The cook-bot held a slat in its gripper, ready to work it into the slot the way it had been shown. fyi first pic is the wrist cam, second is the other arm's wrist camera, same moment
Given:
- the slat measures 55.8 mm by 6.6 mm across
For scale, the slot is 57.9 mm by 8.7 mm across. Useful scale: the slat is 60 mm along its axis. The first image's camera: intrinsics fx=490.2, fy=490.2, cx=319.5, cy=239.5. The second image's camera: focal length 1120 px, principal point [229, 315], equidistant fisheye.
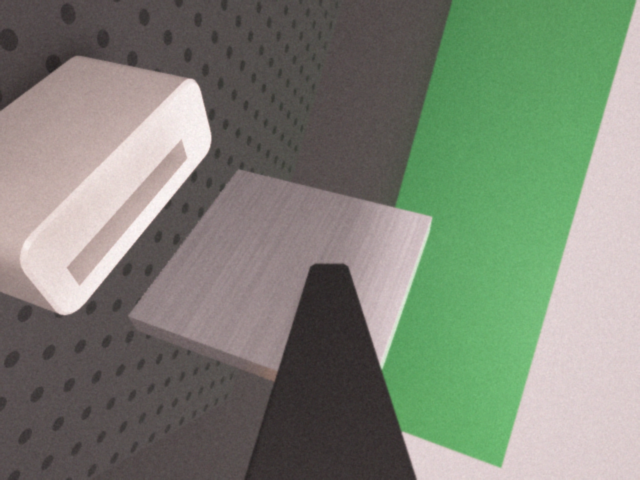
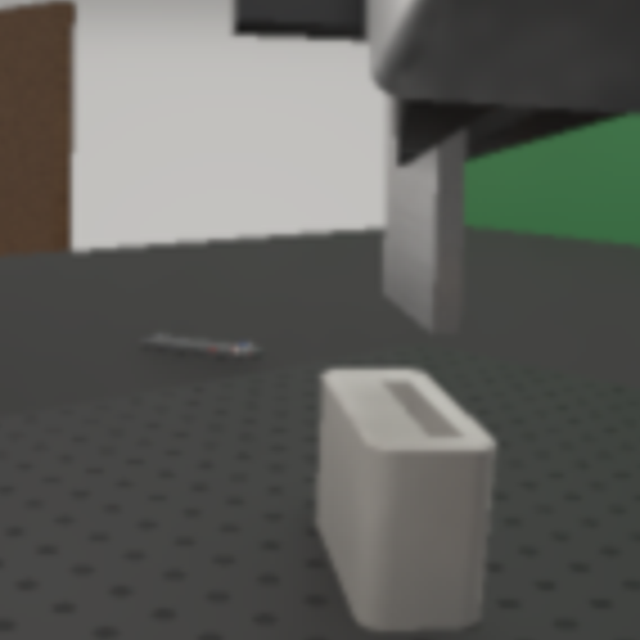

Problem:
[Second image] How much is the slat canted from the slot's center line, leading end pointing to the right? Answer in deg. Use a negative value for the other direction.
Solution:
1
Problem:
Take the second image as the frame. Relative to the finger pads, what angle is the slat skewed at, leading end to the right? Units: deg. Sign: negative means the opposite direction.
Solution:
2
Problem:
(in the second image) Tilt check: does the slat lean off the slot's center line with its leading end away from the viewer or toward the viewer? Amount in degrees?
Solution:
1° away
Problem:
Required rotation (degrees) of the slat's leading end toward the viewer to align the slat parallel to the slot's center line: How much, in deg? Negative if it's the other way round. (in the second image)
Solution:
1
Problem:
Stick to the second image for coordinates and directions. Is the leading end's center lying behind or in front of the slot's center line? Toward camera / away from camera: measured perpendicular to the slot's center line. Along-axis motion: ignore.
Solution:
in front
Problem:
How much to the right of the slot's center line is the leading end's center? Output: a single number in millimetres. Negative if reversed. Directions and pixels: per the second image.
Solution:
-1.5
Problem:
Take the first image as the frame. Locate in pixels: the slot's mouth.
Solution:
[135, 205]
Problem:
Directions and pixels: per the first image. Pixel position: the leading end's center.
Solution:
[192, 241]
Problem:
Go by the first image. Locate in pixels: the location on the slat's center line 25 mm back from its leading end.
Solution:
[273, 265]
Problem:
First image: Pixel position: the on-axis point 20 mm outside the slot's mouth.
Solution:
[191, 221]
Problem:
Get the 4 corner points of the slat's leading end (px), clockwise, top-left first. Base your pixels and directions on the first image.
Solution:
[237, 169], [241, 185], [136, 330], [127, 315]
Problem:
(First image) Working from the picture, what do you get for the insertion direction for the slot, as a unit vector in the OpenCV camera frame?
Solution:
[-0.93, -0.26, 0.25]
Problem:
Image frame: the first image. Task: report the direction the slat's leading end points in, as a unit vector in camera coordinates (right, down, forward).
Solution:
[-0.93, -0.26, 0.28]
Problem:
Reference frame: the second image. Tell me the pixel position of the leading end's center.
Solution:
[418, 311]
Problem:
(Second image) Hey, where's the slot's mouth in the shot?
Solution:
[418, 406]
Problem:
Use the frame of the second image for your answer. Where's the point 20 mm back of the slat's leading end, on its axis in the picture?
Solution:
[420, 232]
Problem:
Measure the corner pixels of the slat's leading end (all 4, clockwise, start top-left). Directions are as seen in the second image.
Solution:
[383, 293], [406, 293], [460, 333], [432, 334]
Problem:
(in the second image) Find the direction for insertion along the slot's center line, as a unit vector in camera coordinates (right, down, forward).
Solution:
[-0.02, 0.99, 0.17]
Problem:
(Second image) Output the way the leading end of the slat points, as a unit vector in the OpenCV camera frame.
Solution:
[0.00, 0.98, 0.18]
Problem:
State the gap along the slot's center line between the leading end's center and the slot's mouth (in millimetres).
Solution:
26.7
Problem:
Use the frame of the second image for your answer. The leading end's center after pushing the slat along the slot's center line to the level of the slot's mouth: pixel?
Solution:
[412, 415]
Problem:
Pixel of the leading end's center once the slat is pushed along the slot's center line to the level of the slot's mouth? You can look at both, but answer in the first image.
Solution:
[113, 217]
